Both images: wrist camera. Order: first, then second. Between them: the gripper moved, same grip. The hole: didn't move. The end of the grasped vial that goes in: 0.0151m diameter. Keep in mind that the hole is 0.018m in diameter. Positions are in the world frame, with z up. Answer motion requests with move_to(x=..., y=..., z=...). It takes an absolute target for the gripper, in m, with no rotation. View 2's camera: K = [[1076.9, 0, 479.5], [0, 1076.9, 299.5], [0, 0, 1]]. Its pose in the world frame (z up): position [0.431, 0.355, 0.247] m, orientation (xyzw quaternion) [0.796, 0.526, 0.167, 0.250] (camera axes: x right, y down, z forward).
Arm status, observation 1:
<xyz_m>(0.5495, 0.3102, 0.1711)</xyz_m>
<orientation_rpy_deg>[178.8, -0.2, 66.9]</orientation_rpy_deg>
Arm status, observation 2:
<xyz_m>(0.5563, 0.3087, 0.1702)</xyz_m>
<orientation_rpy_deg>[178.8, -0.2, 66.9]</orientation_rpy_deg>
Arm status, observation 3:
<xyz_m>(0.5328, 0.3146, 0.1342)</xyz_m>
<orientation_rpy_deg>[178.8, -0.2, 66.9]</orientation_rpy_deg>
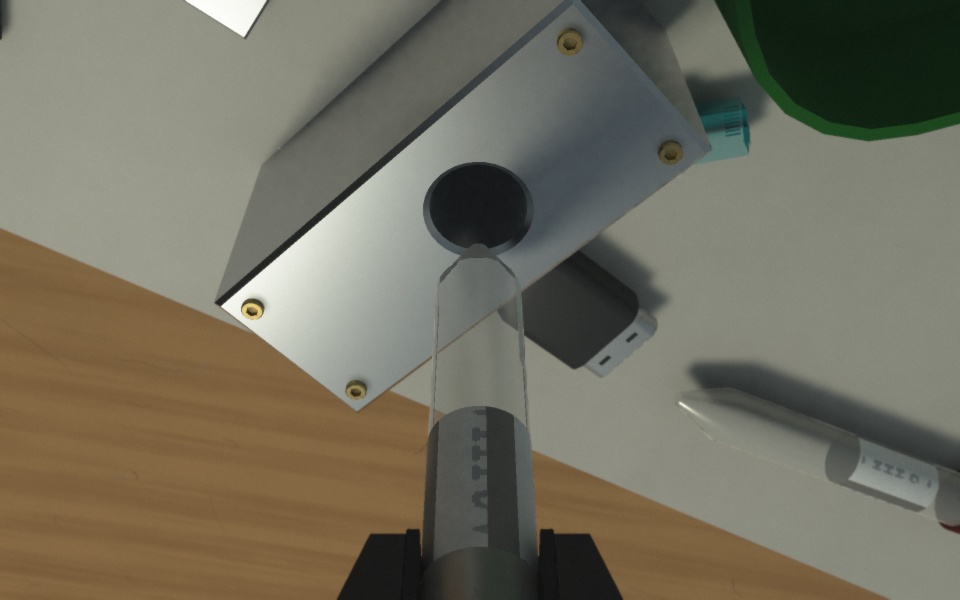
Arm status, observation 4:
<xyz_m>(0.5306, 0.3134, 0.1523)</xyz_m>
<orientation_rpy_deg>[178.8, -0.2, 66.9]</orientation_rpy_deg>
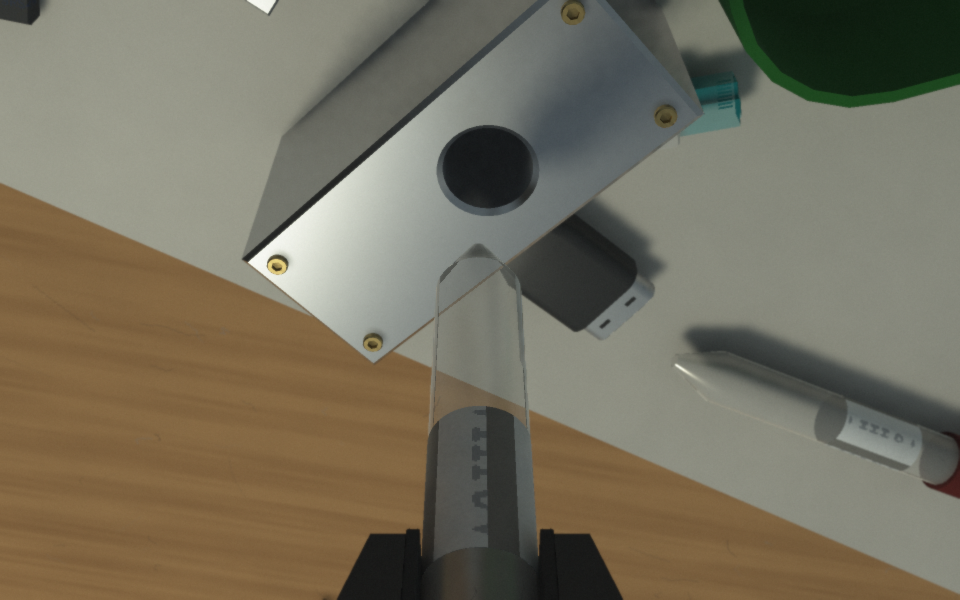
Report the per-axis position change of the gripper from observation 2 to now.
(-0.0257, 0.0047, -0.0179)
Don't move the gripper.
move_to(x=0.5306, y=0.3134, z=0.1523)
